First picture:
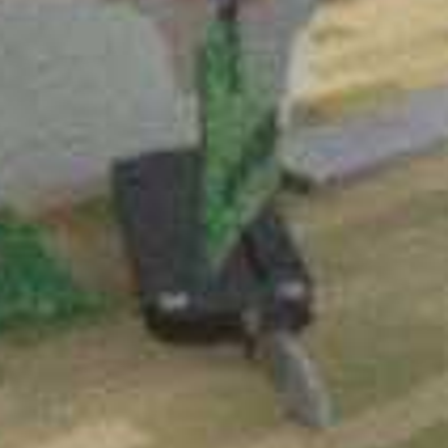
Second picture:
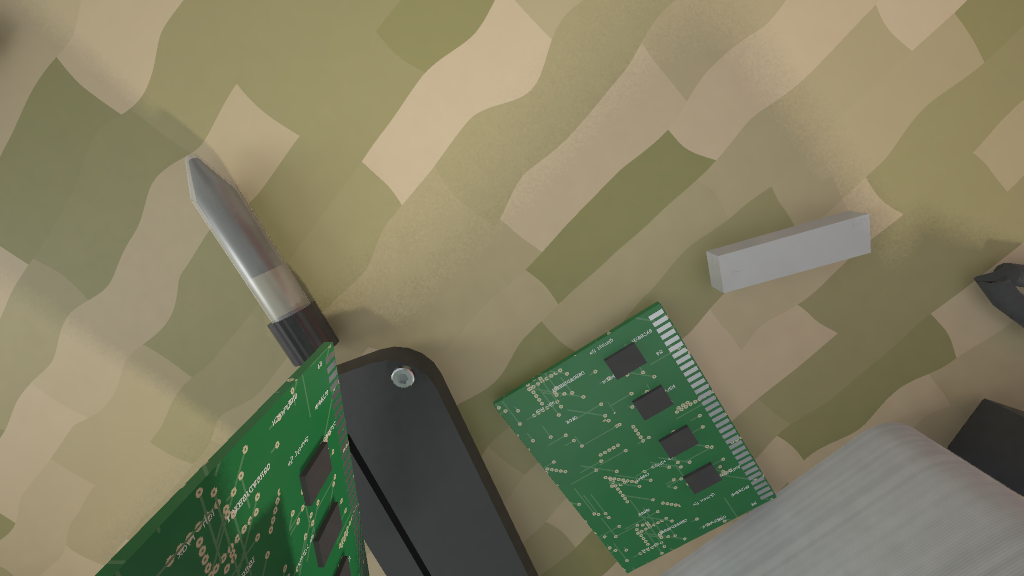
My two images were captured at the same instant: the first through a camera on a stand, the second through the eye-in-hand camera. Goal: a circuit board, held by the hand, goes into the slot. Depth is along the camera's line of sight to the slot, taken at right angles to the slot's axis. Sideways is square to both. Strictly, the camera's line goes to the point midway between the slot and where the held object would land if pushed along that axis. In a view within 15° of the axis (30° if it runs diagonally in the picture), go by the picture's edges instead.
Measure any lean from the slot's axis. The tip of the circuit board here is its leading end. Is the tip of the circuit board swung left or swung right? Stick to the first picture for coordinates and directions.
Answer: It's swung left.
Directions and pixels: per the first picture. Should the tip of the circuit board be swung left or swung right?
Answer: It should be swung right.
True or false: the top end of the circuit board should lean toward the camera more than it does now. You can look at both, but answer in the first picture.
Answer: True
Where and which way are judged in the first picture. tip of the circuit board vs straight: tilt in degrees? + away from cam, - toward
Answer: -2°
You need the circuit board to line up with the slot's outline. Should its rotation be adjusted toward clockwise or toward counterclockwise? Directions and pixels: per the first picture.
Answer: It should be adjusted toward counterclockwise.
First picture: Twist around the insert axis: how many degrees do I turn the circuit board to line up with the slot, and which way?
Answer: 21°, counterclockwise
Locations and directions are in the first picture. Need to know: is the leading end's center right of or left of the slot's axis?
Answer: right
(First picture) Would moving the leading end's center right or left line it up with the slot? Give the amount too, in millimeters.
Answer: 1 mm left
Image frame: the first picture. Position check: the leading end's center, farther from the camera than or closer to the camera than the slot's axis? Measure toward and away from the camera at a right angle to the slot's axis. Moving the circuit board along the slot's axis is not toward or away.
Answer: closer
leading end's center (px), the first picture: (242, 227)
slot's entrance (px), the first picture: (239, 225)
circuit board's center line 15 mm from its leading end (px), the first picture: (242, 159)
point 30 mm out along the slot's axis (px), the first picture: (233, 97)
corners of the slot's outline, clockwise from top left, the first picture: (215, 177), (223, 176), (265, 278), (256, 279)
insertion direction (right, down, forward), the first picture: [0.08, 0.91, 0.40]
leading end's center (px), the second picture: (351, 482)
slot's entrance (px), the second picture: (405, 538)
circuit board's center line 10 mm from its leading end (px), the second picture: (332, 521)
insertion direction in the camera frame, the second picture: [-0.02, -0.28, 0.96]
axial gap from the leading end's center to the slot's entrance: 10 mm
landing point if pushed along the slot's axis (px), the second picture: (366, 451)
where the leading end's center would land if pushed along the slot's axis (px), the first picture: (245, 271)
